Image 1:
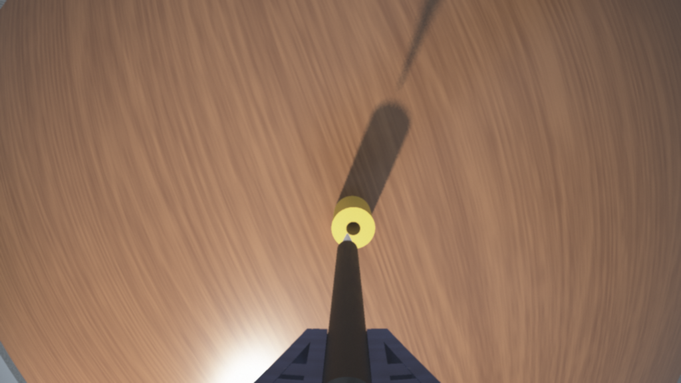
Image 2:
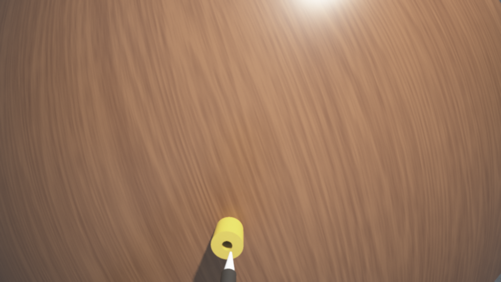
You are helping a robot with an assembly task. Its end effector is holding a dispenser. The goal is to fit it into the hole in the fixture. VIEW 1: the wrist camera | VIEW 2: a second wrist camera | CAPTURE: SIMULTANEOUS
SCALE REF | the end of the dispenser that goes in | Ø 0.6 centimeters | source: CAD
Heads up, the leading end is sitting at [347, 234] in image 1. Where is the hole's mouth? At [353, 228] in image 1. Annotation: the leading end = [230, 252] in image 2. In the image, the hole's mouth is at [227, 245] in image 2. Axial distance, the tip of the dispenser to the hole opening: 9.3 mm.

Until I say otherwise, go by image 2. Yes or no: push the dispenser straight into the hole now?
No. Tilt the dispenser's tail end 3° toward the camera, pivoting on its leading end. Shift the dispenser 3 mm left. Then slide it straight in.
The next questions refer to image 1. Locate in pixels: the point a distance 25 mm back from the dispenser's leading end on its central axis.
[347, 252]
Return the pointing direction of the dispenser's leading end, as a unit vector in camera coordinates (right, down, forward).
[0.02, -0.12, 0.99]
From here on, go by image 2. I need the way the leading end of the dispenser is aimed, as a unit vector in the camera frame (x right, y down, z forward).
[-0.03, -0.05, 1.00]
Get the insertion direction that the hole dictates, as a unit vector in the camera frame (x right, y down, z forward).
[-0.03, 0.01, 1.00]
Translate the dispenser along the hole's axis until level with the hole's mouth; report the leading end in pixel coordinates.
[231, 245]
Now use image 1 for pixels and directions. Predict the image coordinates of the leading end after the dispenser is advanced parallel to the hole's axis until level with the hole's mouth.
[347, 228]
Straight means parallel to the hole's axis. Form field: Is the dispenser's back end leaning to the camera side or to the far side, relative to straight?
The back end leans 4° to the camera side.
